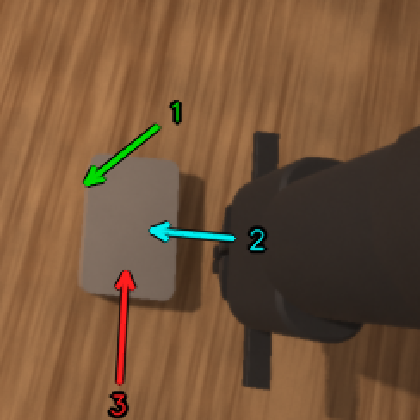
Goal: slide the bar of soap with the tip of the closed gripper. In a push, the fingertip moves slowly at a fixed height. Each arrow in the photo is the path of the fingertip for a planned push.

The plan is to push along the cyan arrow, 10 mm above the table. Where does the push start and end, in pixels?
From (232, 238) to (153, 230)

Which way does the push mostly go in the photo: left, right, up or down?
left

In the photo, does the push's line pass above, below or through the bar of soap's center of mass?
Through it

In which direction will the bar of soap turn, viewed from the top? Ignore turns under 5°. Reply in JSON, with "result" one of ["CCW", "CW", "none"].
{"result": "none"}
